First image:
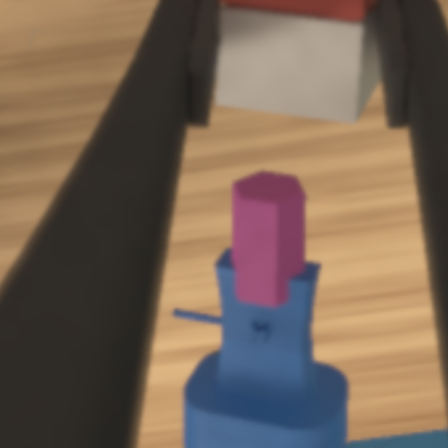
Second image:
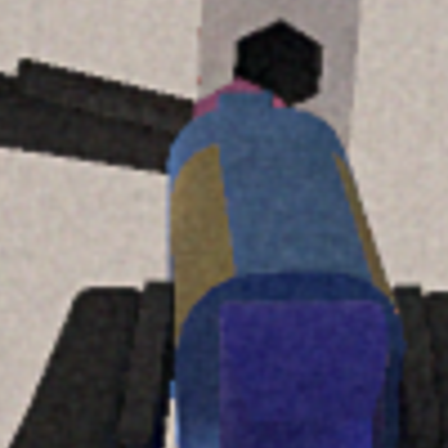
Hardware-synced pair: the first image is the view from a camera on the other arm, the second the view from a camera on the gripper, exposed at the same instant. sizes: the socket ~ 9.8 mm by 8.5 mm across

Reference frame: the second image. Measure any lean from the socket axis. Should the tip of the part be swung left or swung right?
It should be swung right.

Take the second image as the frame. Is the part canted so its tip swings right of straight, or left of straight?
Left

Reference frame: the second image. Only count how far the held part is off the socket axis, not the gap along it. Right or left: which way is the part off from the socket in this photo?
It's off to the left.

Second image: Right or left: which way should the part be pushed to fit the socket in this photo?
It should be pushed to the right.

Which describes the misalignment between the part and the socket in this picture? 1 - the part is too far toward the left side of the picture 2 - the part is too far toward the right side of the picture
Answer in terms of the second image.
1

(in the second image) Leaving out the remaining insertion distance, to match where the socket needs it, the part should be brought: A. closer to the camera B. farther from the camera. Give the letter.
A

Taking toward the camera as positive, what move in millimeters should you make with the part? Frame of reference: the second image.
2.0 mm

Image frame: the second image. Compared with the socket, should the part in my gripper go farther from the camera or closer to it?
It should go closer to the camera.
